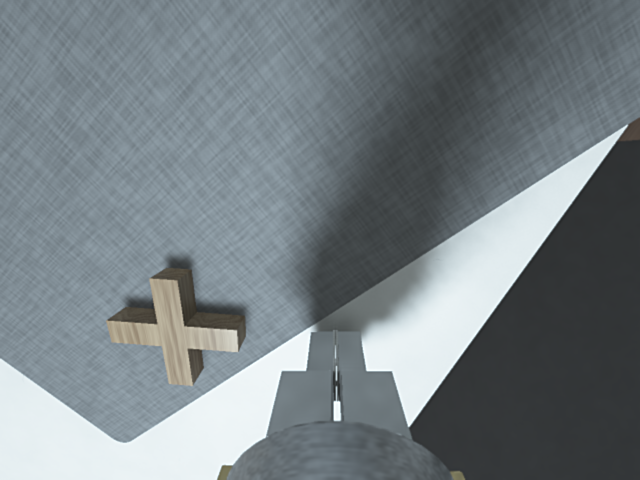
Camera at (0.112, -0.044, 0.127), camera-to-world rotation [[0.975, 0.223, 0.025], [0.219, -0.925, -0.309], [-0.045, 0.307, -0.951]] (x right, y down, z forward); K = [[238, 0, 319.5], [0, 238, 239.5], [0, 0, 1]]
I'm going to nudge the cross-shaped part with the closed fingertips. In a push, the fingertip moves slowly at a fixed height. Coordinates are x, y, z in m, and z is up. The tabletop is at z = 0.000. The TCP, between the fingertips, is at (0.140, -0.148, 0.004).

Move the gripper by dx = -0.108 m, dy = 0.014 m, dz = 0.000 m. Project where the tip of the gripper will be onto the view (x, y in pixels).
(165, 285)

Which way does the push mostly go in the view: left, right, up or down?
left

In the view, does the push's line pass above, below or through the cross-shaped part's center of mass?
Above it

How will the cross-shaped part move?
It slides, and turns counterclockwise by about 45° (seen from above).
